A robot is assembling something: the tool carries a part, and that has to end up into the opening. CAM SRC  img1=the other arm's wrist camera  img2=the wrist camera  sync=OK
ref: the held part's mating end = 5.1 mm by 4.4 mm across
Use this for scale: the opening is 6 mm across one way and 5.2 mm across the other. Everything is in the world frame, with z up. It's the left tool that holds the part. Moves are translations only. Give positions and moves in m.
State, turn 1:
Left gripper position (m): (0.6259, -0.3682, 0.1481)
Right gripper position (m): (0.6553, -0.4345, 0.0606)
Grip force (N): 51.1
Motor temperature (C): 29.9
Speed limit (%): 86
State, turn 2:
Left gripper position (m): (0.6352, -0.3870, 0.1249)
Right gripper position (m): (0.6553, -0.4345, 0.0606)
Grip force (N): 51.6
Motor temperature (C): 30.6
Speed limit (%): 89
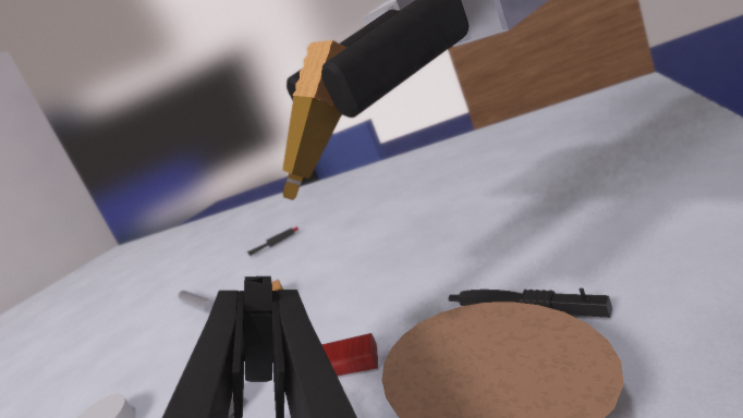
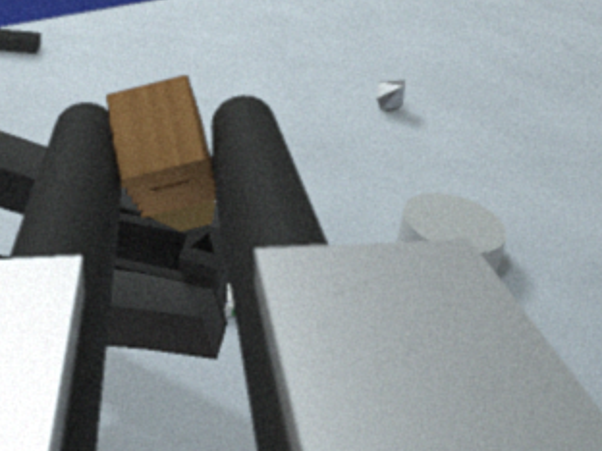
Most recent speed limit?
89%

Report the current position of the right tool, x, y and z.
(0.6553, -0.4345, 0.0606)
